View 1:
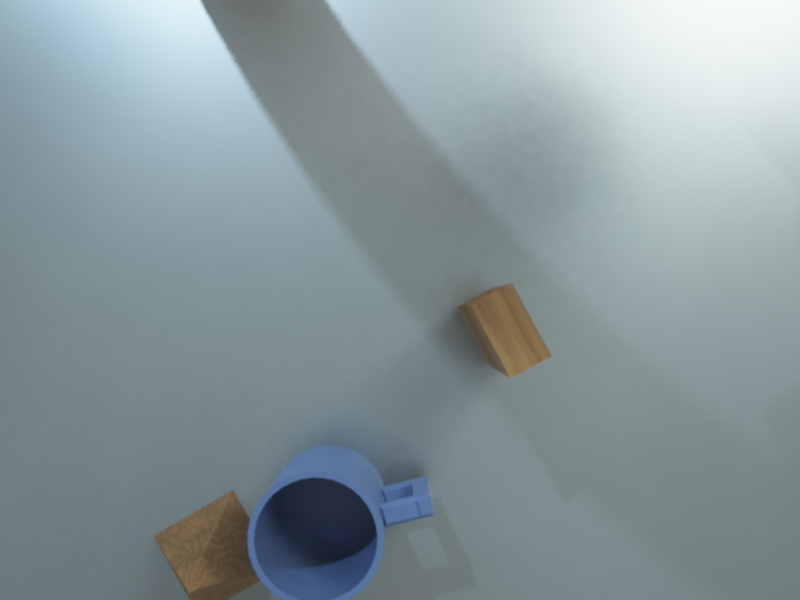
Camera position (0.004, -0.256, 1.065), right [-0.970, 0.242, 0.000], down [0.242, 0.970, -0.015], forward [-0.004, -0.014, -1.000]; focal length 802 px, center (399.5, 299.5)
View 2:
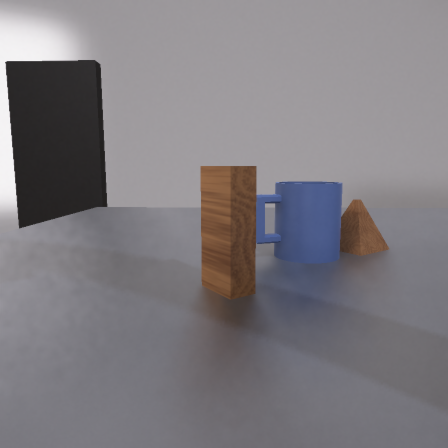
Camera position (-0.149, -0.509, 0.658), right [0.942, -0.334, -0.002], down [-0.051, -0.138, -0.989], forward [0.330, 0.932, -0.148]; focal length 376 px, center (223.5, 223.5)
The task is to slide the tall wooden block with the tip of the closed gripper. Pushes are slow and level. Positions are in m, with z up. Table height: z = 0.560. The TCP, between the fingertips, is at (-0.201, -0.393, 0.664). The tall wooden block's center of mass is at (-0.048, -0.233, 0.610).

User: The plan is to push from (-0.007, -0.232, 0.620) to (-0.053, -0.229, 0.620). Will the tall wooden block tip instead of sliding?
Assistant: Yes.

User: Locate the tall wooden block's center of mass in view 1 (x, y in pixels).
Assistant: (499, 328)
